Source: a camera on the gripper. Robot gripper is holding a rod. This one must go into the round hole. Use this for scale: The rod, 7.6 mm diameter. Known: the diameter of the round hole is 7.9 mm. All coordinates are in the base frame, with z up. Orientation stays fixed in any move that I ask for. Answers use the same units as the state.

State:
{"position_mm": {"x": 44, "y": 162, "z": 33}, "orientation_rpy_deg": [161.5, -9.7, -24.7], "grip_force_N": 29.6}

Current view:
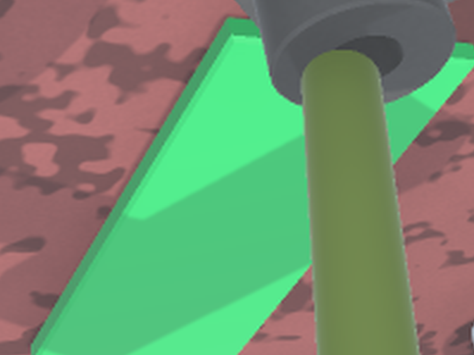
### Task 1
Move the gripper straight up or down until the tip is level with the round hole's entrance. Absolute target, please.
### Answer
{"x": 44, "y": 162, "z": 32}
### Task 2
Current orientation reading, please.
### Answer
[161.5, -9.7, -24.7]
